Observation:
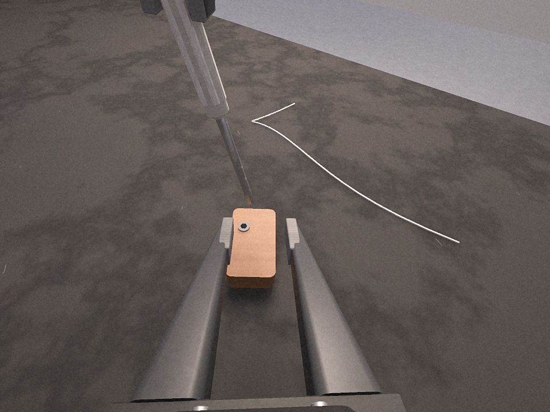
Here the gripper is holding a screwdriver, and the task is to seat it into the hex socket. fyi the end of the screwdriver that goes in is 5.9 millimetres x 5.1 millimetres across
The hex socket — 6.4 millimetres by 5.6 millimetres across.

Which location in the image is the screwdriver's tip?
(250, 202)
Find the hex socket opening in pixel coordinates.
(243, 225)
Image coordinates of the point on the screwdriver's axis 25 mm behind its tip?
(242, 179)
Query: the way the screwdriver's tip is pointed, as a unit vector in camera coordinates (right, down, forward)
[0.17, 0.65, 0.74]
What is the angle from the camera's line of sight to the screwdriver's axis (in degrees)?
44
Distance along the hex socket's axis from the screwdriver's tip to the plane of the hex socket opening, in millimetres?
36.2 mm
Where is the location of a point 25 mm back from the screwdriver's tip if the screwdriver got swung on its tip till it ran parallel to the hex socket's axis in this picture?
(250, 179)
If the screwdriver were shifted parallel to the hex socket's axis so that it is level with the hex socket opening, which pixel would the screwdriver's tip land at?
(251, 228)
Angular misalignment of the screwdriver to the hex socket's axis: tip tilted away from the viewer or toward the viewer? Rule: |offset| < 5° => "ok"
ok
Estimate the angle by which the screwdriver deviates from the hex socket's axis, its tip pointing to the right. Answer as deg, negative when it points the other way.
13
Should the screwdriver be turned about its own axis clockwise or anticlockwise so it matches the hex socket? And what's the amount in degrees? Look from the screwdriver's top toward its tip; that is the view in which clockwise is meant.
Unclear from this view: probably between 15° clockwise and 30° anticlockwise. A closer look or another angle would help.
